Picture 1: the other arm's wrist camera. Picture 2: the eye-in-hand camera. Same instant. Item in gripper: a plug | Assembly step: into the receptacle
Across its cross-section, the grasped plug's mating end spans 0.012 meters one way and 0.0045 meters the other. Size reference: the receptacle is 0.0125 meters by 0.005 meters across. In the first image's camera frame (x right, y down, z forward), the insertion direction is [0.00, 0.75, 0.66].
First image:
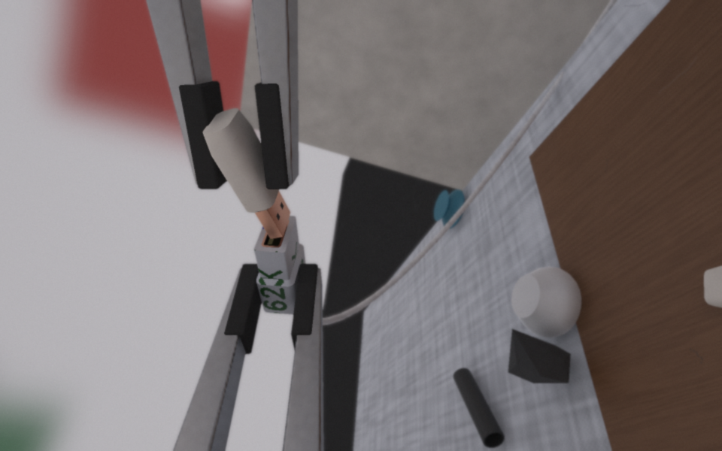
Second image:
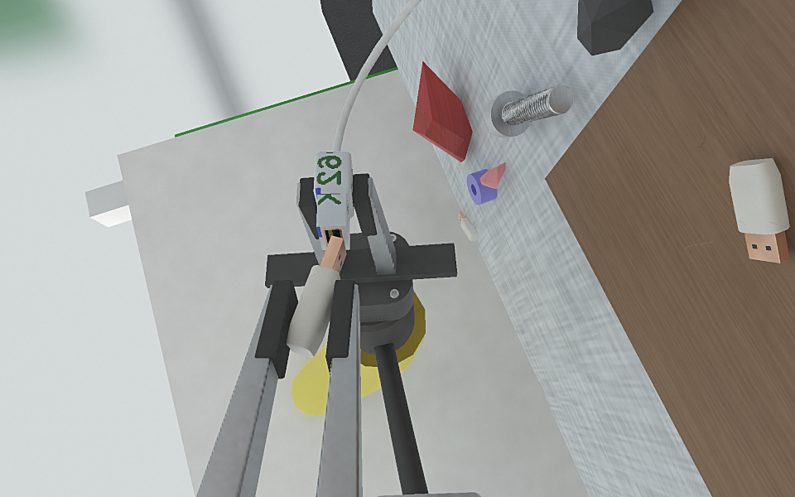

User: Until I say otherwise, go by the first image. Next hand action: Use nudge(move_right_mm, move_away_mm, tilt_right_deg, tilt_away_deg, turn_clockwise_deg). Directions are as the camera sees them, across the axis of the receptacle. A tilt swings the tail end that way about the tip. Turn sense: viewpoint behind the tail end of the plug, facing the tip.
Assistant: nudge(-2.1, 0.1, 17, -6, 0)
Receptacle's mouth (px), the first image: x=275, y=232
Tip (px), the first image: x=281, y=225
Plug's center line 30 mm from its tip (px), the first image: x=236, y=146
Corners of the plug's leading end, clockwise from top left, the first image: x=279, y=214, x=291, y=212, x=283, y=237, x=270, y=239
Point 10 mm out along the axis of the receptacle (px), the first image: x=271, y=208
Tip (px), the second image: x=339, y=244
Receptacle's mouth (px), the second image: x=333, y=238
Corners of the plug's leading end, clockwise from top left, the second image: x=331, y=234, x=344, y=238, x=346, y=253, x=334, y=250
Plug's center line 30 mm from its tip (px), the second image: x=309, y=325
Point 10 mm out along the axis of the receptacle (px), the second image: x=333, y=264
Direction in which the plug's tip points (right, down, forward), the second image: [0.26, -0.86, 0.44]
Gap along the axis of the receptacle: 2.7 mm
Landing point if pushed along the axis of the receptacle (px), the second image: x=339, y=237
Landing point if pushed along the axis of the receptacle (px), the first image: x=282, y=231
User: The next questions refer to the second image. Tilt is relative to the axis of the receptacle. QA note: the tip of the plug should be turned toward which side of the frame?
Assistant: Left
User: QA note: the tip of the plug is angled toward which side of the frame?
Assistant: Right
